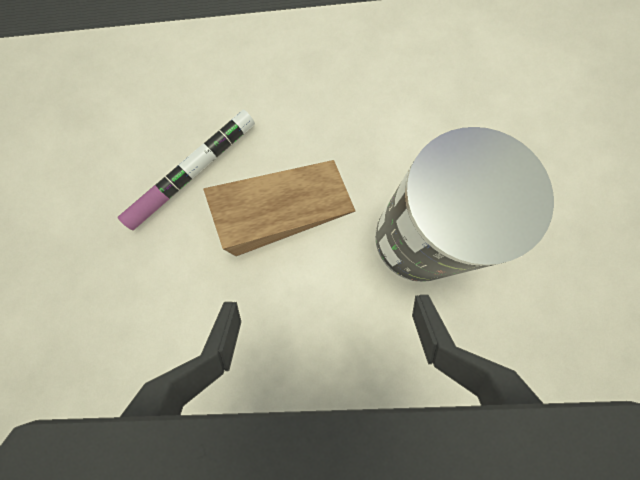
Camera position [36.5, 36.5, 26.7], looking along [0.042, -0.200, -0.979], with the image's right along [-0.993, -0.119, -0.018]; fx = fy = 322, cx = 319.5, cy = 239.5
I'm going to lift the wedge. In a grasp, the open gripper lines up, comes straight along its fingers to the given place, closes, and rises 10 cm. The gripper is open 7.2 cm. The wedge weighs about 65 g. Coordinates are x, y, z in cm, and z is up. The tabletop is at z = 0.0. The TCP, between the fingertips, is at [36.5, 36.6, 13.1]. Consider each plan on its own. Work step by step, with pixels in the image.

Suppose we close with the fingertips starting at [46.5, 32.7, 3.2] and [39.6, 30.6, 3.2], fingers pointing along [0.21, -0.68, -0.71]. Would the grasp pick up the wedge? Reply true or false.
Open fingertips: [200, 240] and [294, 223]
Their height above the table: 3.2 cm
Way in: clear.
The fingers overlap it by 1.1 cm from their tips.
They meet a corner or a slope.
That's too steep for friction to hold.
Answer: false

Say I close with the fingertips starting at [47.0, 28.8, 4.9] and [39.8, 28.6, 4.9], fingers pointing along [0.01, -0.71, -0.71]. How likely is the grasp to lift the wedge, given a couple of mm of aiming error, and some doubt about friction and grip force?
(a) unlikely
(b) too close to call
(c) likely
Open fingertips: [195, 181] and [293, 189]
Their height above the table: 4.9 cm
Way in: clear.
Between the pads: nothing. They close 1.3 cm to the side of it.
Answer: a
